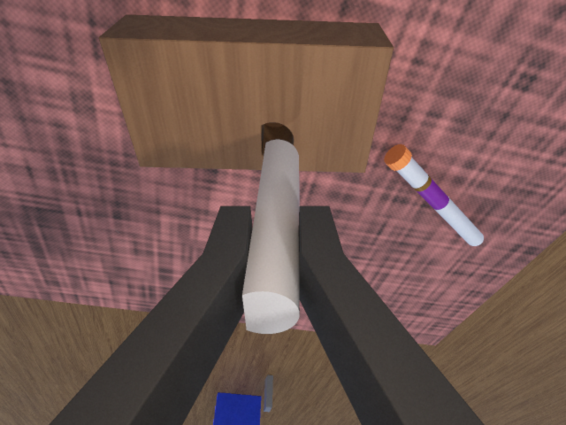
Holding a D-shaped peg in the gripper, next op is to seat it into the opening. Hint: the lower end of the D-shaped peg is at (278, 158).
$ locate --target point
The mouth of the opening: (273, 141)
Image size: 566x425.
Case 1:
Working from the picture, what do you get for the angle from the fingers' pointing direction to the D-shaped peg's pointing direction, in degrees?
6°
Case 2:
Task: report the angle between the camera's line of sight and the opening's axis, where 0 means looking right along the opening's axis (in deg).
32°
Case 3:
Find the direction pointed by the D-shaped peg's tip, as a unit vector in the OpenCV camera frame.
[0.03, -0.63, 0.78]
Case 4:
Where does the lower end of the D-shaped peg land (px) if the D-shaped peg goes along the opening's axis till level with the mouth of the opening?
(278, 144)
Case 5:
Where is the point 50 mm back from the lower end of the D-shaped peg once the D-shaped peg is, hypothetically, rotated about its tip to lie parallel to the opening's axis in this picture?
(275, 255)
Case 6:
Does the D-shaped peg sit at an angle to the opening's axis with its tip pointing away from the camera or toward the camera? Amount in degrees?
away, 5°
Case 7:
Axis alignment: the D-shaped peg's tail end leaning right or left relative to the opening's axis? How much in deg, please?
left, 2°
